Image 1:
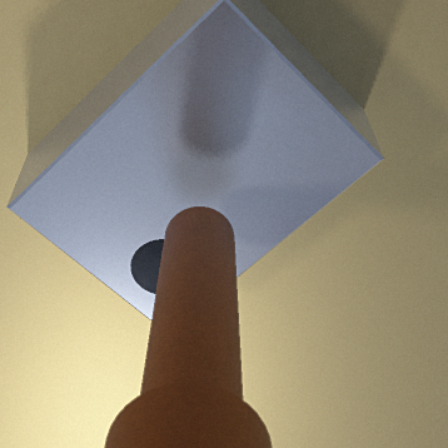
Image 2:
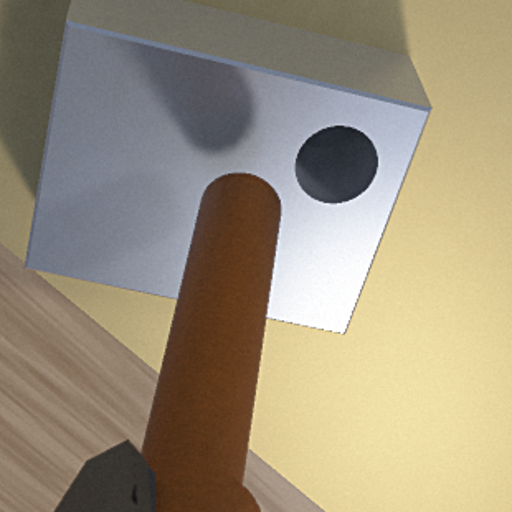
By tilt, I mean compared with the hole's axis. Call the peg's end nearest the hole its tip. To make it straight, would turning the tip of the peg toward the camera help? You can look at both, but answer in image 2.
No

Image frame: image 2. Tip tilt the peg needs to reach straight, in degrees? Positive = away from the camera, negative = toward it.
+4.4°

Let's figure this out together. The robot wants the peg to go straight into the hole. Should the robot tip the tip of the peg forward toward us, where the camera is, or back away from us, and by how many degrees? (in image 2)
Back away from us, 4.4 degrees.

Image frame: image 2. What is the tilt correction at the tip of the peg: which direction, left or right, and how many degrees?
Left, 8.9°

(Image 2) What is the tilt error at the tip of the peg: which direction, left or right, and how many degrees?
Right, 8.9°

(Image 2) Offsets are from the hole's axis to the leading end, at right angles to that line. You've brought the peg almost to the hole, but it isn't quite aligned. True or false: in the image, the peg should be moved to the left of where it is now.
False

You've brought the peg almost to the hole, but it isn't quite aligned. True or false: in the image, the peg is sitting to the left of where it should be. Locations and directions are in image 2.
True

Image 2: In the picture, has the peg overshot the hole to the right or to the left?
It has overshot to the left.
